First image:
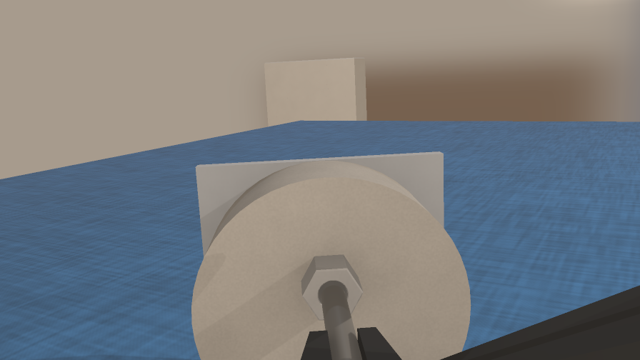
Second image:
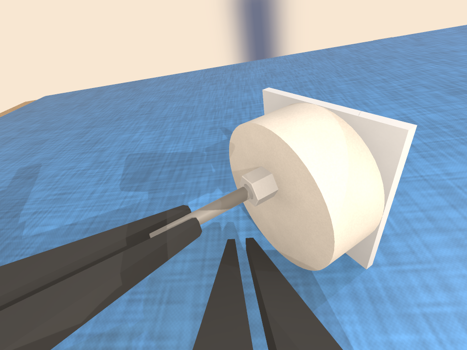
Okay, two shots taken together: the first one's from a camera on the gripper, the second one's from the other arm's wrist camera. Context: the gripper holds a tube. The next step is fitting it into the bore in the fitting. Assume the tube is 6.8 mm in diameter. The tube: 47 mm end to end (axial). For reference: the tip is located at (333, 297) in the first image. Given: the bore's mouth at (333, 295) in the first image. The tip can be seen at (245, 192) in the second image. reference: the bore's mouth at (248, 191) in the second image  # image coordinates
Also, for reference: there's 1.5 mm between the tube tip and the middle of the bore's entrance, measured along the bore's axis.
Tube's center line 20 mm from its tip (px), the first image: (339, 330)
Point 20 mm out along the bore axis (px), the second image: (212, 210)
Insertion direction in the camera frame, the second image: [0.85, -0.41, 0.33]
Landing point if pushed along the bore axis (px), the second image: (248, 191)
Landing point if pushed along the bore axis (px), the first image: (333, 295)
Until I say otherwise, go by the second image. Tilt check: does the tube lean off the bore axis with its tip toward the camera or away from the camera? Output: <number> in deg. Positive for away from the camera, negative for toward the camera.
0
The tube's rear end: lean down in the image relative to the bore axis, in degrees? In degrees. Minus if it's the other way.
0
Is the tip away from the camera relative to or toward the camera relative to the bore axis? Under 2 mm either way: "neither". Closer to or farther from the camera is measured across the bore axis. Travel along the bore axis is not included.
neither
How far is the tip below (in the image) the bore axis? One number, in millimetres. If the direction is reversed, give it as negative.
0
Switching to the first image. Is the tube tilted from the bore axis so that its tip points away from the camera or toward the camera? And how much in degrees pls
0 degrees
